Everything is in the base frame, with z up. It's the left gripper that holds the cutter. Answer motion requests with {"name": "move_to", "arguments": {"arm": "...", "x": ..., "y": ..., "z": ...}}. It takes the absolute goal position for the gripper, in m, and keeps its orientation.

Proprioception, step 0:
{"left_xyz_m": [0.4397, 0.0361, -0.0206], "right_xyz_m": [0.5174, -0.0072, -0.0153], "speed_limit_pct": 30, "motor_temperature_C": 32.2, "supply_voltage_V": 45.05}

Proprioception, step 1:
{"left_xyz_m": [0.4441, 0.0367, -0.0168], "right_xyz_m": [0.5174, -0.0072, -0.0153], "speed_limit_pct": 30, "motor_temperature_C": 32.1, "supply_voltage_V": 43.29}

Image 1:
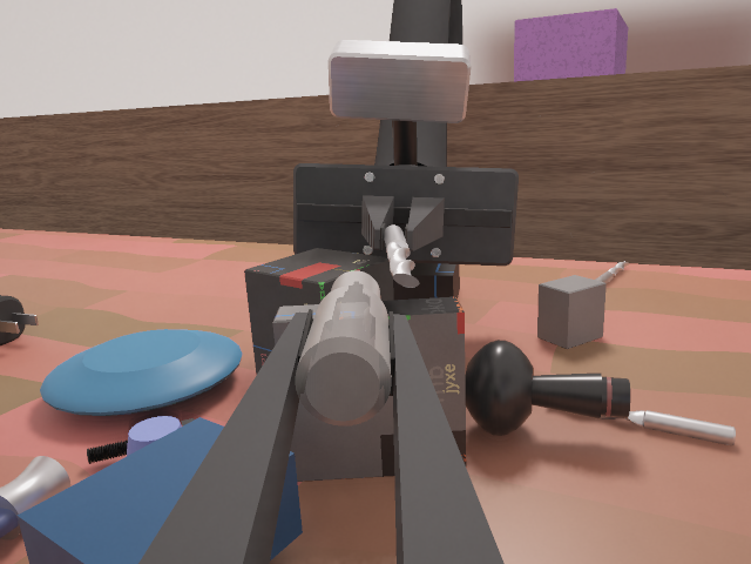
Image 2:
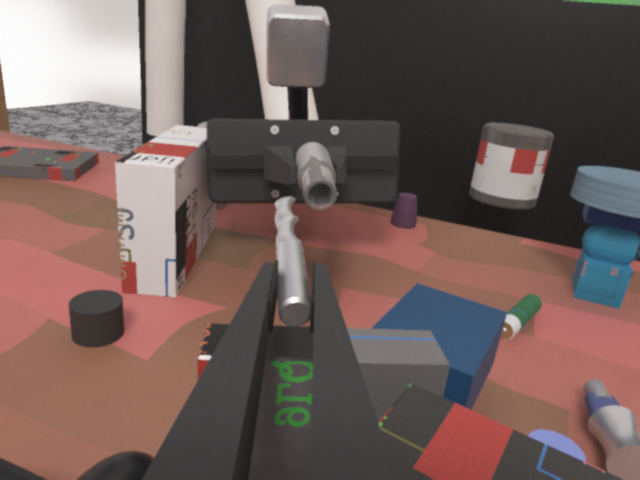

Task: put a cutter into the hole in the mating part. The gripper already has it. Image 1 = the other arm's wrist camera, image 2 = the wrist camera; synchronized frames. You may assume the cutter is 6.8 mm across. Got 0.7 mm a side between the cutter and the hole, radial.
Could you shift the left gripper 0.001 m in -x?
{"name": "move_to", "arguments": {"arm": "left", "x": 0.4431, "y": 0.0367, "z": -0.0168}}
